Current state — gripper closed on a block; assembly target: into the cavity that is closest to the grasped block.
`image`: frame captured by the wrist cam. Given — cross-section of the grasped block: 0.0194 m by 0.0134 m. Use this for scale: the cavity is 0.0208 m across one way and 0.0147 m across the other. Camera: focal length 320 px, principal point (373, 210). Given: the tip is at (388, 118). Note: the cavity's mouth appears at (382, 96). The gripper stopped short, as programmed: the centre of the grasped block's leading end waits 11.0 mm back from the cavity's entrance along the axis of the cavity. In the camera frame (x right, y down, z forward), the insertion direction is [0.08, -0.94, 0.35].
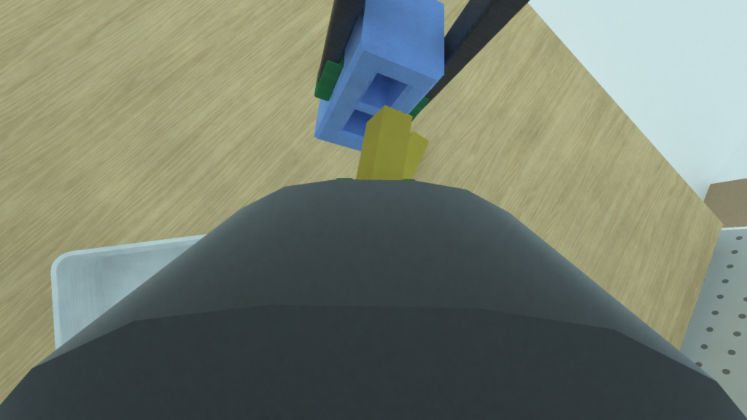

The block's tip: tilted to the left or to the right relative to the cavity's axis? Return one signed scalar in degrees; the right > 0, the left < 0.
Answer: 5
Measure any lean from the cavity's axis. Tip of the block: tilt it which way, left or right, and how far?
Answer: 5° to the left
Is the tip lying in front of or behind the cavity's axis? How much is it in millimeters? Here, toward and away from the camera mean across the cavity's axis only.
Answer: behind, 1.1 mm
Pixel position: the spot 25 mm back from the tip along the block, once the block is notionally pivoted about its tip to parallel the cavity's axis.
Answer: (385, 168)
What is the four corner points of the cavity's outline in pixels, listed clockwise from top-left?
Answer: (377, 76), (407, 88), (387, 114), (359, 104)
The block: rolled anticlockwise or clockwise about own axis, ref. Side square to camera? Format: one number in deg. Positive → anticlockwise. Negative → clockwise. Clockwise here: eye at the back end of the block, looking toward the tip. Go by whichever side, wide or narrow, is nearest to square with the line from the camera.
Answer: -22
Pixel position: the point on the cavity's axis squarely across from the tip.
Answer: (380, 116)
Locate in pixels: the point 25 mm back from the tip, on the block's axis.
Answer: (379, 171)
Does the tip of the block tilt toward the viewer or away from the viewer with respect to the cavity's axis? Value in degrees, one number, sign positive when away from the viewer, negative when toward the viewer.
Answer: -9
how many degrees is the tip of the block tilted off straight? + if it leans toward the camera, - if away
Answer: +9°
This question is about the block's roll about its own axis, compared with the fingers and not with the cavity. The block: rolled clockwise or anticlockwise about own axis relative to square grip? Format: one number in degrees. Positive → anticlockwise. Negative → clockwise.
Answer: -24
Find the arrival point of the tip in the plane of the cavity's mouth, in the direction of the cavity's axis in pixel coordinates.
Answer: (390, 98)
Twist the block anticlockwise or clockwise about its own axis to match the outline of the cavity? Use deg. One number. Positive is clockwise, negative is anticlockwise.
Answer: -2
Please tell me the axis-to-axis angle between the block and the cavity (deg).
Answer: 10°
